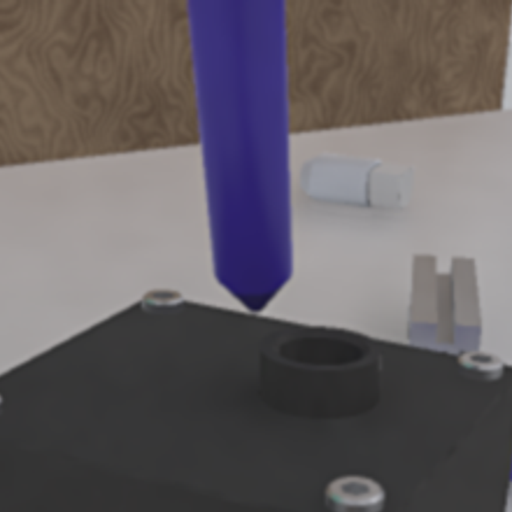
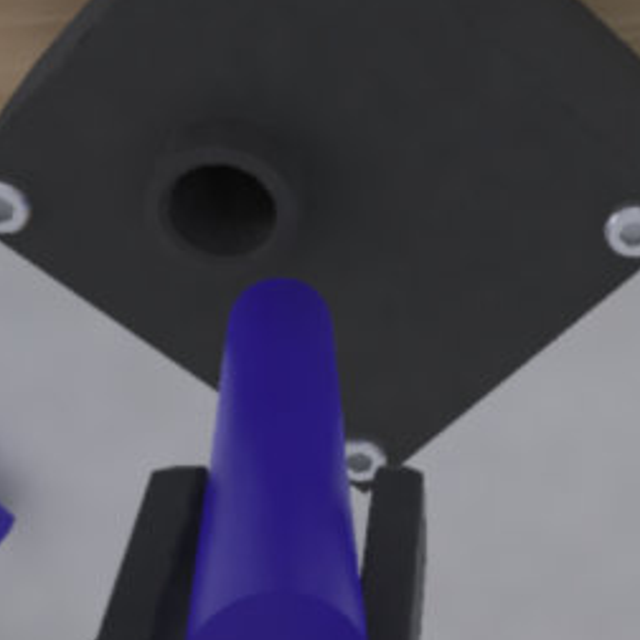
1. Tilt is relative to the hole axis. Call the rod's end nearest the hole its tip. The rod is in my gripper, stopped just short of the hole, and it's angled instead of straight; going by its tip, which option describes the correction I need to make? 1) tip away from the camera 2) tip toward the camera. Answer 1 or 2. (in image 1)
2
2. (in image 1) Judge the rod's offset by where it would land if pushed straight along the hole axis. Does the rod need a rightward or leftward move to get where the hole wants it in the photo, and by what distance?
Rightward, 9.2 mm
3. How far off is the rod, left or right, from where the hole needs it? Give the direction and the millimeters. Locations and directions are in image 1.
9.2 mm left
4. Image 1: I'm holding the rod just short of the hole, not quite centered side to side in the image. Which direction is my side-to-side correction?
Rightward.
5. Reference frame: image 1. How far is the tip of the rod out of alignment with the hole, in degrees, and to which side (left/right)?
3 degrees, right
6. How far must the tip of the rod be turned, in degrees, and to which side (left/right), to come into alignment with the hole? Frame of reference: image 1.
3 degrees, left
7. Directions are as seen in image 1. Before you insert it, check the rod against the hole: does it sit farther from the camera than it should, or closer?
Farther
